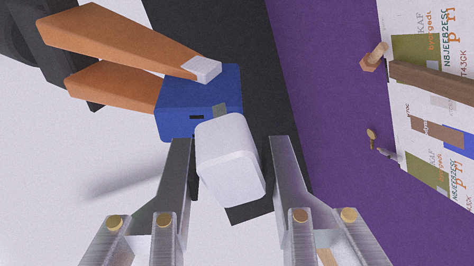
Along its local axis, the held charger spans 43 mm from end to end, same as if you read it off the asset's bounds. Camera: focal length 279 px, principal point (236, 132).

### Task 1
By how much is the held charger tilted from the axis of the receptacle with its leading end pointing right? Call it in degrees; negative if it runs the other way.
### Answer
-6
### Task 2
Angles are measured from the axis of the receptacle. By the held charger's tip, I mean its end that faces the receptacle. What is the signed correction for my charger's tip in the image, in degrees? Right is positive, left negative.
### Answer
6°
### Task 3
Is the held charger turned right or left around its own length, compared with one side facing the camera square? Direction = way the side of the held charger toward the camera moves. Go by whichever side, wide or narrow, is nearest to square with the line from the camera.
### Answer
left
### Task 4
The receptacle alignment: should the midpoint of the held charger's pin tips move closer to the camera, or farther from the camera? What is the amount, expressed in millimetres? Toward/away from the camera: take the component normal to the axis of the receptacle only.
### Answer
10.3 mm farther
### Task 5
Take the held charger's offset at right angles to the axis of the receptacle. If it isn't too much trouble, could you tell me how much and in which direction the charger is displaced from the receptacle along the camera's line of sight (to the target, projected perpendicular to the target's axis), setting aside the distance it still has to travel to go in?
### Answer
10.3 mm toward the camera
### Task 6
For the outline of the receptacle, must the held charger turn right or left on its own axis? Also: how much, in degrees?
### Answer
17 degrees right
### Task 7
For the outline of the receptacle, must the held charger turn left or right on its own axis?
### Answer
right
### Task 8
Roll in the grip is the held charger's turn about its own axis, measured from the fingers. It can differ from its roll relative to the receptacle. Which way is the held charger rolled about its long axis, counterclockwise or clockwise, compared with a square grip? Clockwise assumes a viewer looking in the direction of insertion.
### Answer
counterclockwise
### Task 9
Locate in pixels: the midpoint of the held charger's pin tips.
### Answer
(222, 114)
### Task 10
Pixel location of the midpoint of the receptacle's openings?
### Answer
(197, 126)
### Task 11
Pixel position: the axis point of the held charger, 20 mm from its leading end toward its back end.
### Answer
(227, 142)
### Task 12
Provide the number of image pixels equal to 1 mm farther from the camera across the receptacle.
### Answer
1.5
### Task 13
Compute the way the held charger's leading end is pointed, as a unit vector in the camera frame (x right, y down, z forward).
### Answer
[-0.14, -0.67, 0.73]
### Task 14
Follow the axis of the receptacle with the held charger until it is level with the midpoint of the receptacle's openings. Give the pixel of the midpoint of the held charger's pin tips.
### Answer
(222, 112)
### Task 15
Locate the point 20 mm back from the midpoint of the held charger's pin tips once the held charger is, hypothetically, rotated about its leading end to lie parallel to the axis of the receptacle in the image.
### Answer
(222, 142)
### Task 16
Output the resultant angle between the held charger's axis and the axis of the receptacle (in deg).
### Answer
6
